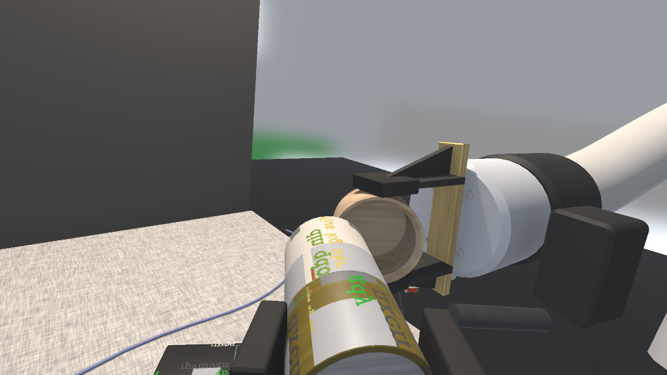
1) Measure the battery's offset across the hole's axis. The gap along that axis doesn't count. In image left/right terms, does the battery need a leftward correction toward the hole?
No
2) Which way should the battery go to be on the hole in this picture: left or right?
right
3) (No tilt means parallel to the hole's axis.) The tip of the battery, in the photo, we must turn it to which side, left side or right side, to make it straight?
right
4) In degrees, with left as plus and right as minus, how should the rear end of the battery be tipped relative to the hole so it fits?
+10°
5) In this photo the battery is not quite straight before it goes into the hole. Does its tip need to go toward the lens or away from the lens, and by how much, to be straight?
Away from the lens, 8°
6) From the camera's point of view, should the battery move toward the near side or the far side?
Toward the far side.
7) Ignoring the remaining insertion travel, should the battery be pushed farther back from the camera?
Yes.
